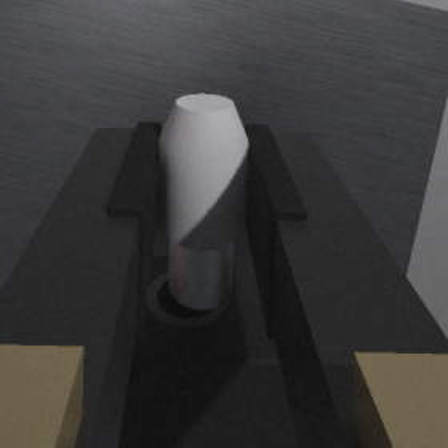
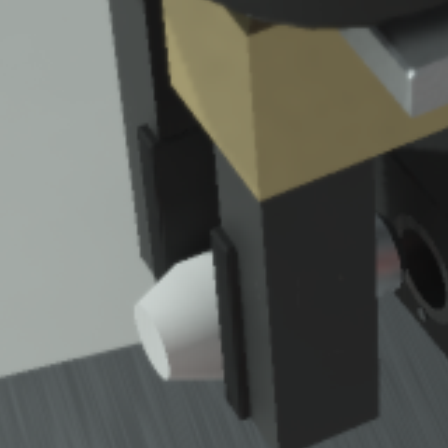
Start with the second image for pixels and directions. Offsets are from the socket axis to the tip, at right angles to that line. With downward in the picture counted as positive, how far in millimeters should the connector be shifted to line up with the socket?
+4.9 mm
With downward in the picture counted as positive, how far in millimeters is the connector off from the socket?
-4.9 mm
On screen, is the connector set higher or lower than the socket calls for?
higher
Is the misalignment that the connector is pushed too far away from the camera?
No
